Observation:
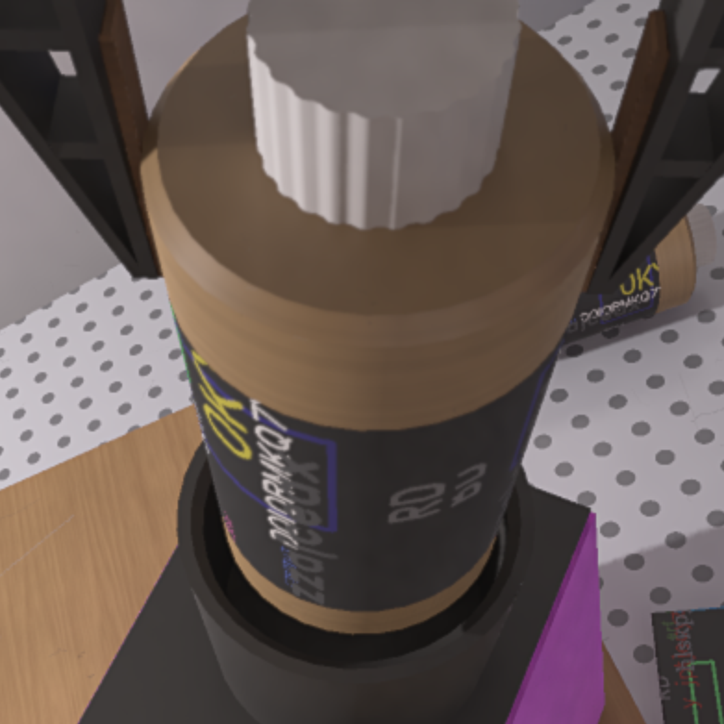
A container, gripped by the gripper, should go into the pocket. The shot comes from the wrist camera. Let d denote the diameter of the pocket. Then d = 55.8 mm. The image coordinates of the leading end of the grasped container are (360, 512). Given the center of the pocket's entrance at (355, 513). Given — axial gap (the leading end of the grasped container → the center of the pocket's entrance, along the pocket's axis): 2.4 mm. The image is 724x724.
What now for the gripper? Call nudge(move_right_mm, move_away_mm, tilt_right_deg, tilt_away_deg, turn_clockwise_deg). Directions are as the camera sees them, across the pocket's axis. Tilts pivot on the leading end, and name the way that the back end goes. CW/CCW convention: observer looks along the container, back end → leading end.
nudge(-1.0, 1.1, 0, 0, 0)

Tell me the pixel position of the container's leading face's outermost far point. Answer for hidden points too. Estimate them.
(364, 407)

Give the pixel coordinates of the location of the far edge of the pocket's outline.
(360, 383)

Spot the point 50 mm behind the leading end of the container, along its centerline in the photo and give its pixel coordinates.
(369, 323)

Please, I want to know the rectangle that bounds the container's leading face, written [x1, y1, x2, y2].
[237, 407, 484, 626]

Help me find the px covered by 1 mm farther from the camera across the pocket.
4.9

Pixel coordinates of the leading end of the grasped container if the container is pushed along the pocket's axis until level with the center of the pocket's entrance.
(360, 518)
